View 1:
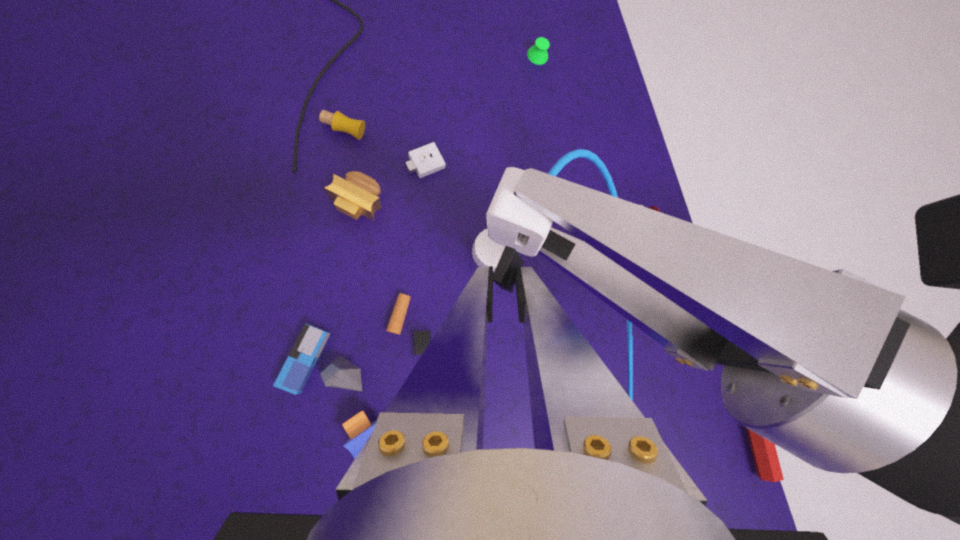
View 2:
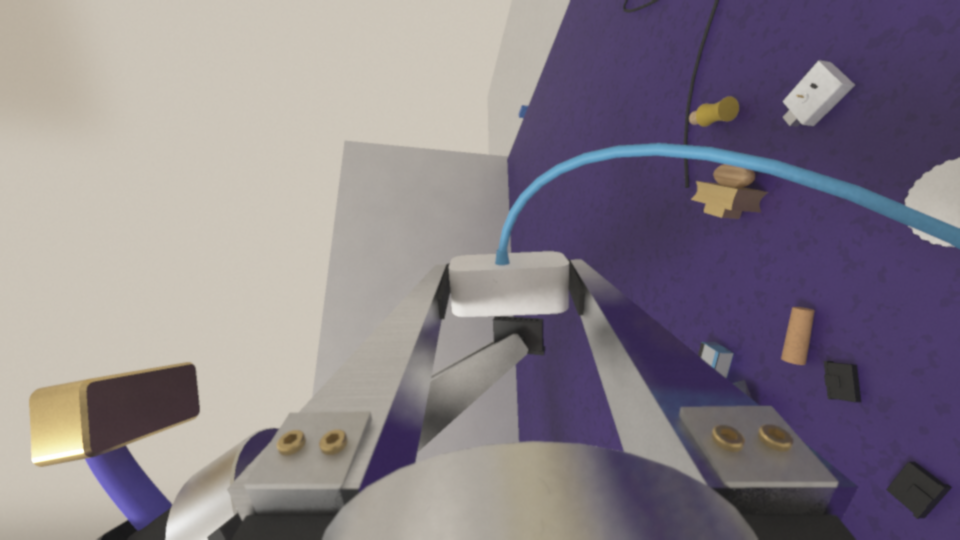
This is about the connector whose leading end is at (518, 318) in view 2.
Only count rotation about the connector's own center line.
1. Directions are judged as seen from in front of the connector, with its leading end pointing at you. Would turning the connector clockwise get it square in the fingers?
No

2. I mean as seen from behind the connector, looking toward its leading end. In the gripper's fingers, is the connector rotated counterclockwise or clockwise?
Counterclockwise

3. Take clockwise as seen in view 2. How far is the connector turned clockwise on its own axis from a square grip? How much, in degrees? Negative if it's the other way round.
14

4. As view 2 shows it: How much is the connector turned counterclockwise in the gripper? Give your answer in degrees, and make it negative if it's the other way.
-14
